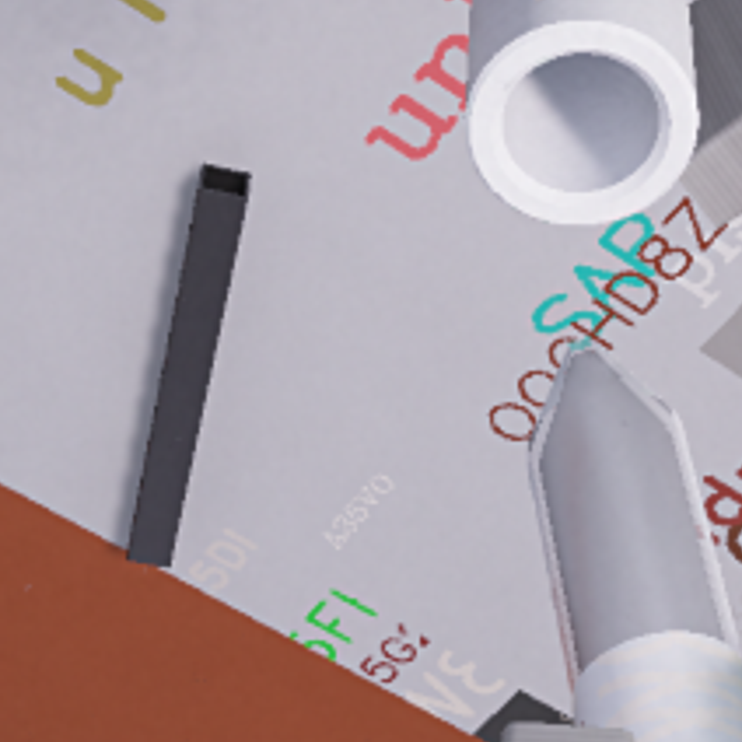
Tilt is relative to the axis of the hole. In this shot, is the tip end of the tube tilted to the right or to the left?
It's tilted to the left.
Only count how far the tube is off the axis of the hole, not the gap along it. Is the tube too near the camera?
No
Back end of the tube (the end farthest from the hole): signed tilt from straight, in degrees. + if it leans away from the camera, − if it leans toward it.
5°
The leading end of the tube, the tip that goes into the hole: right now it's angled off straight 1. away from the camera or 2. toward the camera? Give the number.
2
